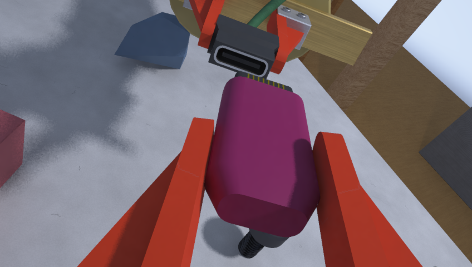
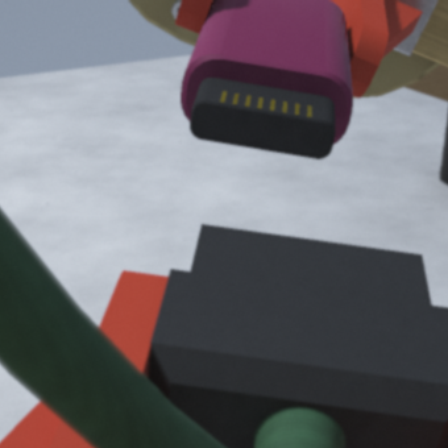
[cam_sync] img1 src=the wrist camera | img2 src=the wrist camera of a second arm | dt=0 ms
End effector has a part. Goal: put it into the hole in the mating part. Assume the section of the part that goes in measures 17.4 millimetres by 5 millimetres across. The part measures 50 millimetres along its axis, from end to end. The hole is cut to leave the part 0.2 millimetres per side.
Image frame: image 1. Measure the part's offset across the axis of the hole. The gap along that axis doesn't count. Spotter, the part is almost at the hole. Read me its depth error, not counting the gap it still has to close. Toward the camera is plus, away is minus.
+2.9 mm

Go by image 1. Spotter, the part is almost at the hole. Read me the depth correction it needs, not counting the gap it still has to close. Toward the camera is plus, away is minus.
-2.9 mm

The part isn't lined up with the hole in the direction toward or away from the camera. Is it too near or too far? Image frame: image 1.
Too near

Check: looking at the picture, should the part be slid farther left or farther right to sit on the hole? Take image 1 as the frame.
Farther left

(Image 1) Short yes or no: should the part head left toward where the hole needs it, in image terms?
Yes

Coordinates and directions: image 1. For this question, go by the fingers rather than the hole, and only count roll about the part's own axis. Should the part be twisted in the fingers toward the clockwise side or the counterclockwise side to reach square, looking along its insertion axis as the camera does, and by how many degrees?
the counterclockwise side, 12 degrees

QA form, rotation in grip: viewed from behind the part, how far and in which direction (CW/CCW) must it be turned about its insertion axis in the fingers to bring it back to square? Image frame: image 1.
12° CCW

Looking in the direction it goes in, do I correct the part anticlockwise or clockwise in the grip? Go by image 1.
anticlockwise

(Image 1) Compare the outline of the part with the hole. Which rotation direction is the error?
Counterclockwise

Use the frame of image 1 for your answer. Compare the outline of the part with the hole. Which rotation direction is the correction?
Clockwise

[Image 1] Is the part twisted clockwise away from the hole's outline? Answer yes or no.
No
